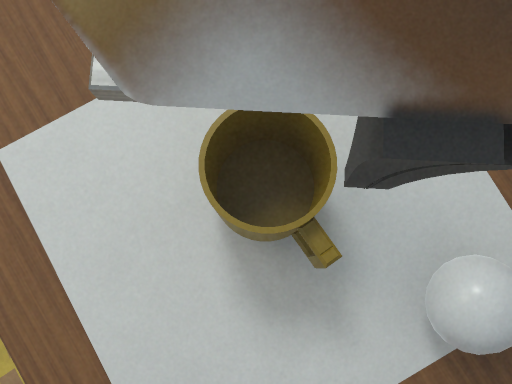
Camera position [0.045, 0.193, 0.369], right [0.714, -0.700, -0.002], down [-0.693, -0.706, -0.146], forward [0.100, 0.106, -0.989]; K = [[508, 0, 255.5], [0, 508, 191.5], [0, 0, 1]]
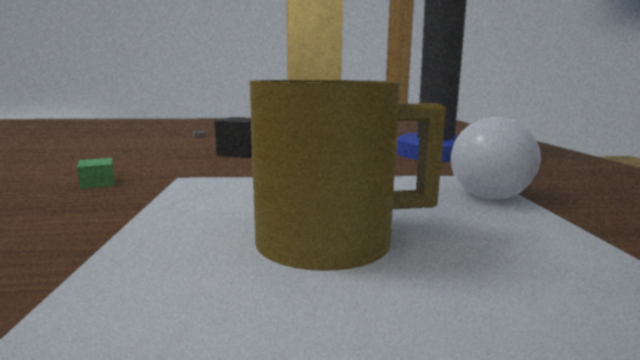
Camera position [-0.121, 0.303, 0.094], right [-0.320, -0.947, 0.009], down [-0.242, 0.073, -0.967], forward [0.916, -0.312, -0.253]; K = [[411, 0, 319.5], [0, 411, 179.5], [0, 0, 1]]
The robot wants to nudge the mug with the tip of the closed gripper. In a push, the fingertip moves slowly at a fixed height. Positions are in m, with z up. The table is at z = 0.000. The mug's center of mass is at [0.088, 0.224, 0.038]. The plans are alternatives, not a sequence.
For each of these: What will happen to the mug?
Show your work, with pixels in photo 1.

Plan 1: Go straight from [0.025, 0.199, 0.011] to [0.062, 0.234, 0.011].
Center of mass: [271, 187]
Path: [230, 281] to [233, 208]
Looking along the push, its line passes 0.026 m left of the center of mass.
Pushing on the left turns it clockwise.
Answer: It slides, and turns clockwise by about 15° (seen from above).

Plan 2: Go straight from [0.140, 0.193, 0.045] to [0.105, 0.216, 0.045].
Center of mass: [271, 187]
Path: [360, 163] to [298, 176]
Looking along the push, its line passes 0.003 m right of the center of mass.
That leaves almost no lever to turn it.
Answer: It slides along with almost no turn.
